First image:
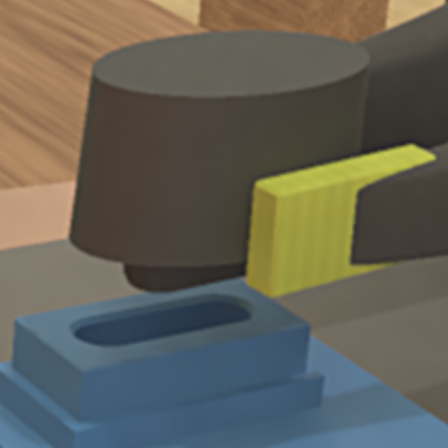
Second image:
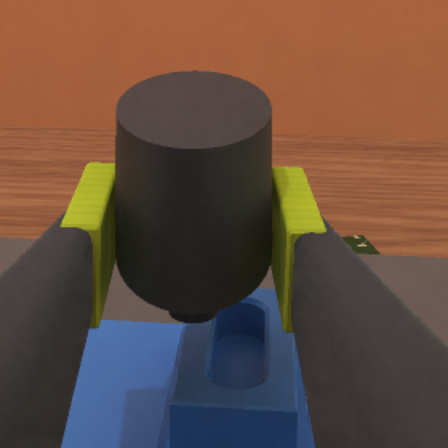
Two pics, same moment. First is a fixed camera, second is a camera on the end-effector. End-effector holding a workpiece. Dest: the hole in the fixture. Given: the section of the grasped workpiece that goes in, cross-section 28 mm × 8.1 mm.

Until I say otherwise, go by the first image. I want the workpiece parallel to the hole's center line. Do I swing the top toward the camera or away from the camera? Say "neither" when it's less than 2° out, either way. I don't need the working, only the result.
neither

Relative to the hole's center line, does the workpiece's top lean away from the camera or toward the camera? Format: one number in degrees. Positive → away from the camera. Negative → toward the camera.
0.4

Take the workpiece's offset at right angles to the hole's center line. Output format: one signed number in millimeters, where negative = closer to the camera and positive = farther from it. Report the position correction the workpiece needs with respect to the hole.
5

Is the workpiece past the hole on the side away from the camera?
No

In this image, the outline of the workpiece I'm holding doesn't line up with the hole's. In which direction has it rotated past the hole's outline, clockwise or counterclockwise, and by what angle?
Counterclockwise, 4.8°.

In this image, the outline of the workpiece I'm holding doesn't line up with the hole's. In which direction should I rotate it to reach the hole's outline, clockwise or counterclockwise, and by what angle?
Clockwise, 4.8°.

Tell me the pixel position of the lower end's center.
(208, 270)

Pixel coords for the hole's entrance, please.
(164, 319)

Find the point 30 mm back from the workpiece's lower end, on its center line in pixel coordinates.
(234, 63)

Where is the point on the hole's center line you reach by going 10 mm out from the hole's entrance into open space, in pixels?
(170, 254)

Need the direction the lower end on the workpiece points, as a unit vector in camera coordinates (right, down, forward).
[-0.10, 0.91, 0.40]

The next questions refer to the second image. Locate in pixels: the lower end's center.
(193, 281)

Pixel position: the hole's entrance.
(239, 338)

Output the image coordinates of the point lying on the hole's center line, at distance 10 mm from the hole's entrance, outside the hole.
(240, 282)

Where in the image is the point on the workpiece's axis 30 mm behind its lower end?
(194, 105)

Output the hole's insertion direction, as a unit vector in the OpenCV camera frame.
[-0.02, 0.98, 0.20]

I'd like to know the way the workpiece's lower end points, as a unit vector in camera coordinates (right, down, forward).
[0.00, 0.97, 0.22]

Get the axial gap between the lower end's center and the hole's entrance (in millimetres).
10 mm

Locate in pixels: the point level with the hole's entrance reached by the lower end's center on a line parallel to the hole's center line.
(193, 339)

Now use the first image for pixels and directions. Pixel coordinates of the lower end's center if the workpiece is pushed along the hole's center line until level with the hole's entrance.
(201, 339)

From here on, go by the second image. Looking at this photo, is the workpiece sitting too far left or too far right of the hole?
It's sitting too far left.

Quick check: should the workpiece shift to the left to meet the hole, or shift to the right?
It should shift to the right.

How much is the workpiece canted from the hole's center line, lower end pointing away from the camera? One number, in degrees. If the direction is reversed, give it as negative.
1.4
